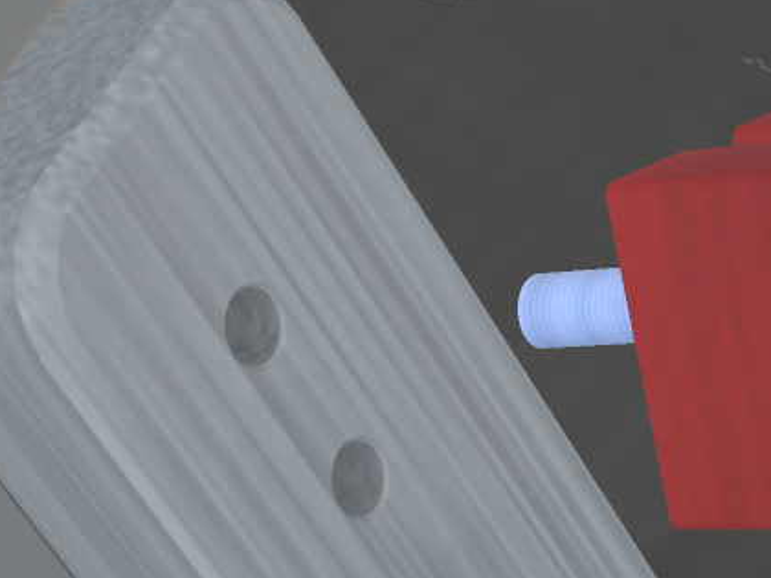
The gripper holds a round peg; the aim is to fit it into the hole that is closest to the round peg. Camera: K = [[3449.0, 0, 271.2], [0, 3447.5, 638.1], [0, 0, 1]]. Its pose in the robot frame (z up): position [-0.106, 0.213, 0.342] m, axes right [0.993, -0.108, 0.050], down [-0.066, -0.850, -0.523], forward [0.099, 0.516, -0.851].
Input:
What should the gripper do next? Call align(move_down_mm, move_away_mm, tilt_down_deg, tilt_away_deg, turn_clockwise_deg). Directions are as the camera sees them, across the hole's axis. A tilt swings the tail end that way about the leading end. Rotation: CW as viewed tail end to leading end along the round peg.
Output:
align(-0.1, 0.0, 0, -2, 0)
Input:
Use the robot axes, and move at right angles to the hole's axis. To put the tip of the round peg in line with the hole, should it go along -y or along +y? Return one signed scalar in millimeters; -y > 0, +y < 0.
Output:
-0.1
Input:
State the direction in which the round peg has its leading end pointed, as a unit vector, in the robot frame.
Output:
[-0.67, 0.43, -0.60]
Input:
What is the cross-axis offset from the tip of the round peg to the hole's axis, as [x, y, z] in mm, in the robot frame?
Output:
[0.0, 0.1, 0.1]
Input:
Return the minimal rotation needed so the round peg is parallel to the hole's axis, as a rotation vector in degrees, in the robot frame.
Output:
[0, -1, -1]
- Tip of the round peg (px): (540, 311)
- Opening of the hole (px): (256, 326)
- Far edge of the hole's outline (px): (283, 324)
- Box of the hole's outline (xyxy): [228, 286, 283, 366]
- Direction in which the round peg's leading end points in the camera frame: [-0.74, -0.01, 0.67]
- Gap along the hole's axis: 22.9 mm
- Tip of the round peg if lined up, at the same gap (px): (540, 309)
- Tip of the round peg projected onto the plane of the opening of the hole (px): (256, 327)
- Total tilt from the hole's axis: 1.9°
